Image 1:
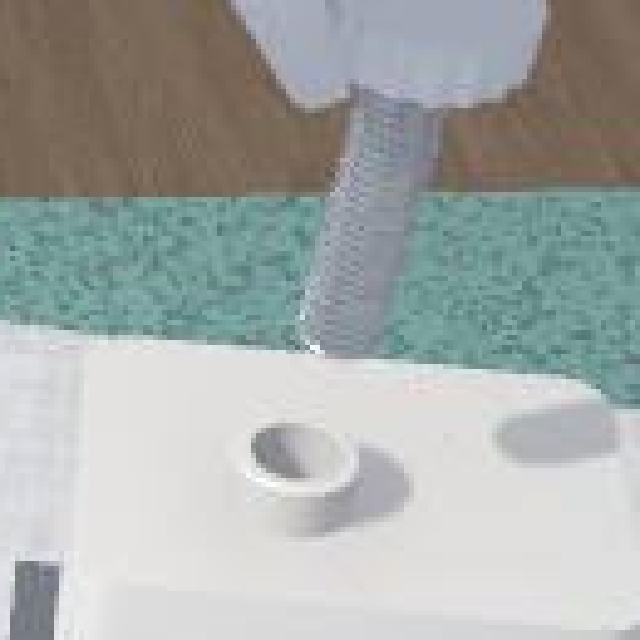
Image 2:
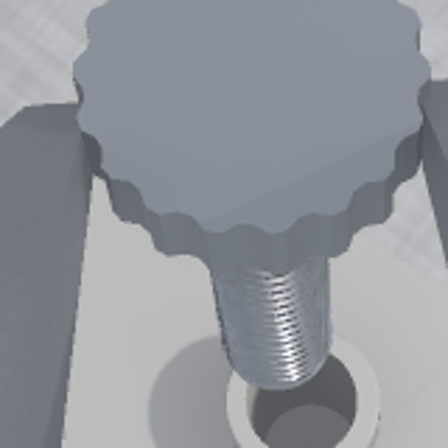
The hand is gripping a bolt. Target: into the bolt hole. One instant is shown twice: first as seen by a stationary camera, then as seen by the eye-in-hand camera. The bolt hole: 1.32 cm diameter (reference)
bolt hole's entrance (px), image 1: (297, 452)
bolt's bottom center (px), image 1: (337, 334)
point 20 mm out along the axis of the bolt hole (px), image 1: (315, 339)
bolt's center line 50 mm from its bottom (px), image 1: (416, 49)
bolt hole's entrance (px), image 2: (301, 400)
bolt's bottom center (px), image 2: (276, 339)
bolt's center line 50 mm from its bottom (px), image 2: (255, 126)
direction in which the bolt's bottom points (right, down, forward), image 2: [0.06, 0.54, 0.84]
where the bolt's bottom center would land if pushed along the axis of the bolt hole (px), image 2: (285, 381)
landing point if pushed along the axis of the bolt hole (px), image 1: (316, 457)
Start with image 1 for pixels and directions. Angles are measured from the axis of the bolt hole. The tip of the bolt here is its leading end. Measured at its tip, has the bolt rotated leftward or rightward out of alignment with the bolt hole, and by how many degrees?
Leftward, 4.4°
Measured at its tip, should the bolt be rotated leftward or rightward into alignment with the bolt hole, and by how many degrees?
Rightward, 4.4°
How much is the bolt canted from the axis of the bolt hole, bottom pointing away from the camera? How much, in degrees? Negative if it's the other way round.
6.5
